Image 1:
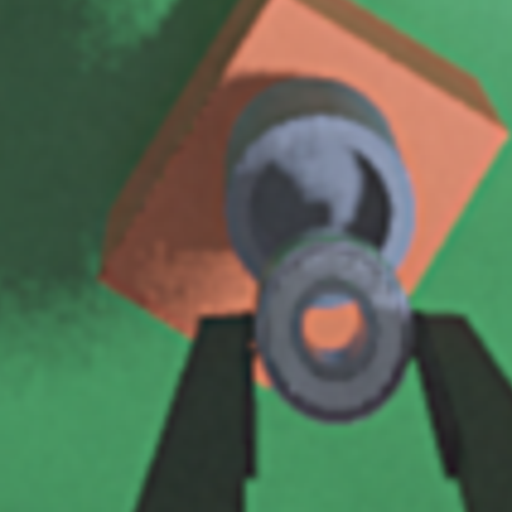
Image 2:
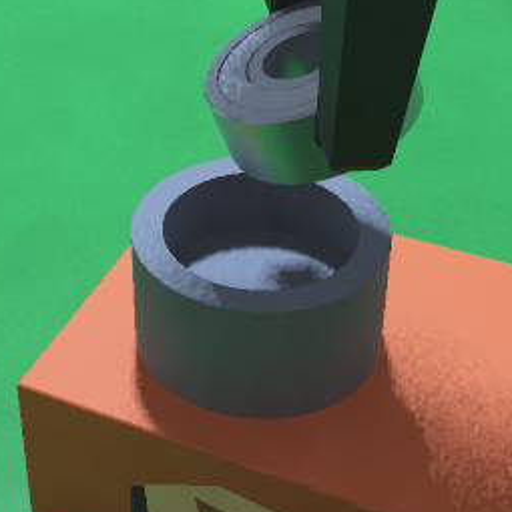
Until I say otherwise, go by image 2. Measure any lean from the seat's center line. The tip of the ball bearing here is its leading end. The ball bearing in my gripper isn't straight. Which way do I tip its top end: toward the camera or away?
Away from the camera.
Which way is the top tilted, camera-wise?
Toward the camera.
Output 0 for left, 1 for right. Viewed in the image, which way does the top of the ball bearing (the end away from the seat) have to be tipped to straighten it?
1
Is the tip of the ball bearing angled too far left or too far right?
Too far right
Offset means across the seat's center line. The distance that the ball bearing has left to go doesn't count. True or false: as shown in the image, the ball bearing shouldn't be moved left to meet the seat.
False
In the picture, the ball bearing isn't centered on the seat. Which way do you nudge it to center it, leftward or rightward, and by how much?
Leftward, 5.8 mm
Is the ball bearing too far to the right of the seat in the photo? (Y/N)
Y
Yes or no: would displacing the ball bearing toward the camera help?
Yes
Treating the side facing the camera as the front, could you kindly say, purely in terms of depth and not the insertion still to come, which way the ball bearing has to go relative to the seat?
Toward the front
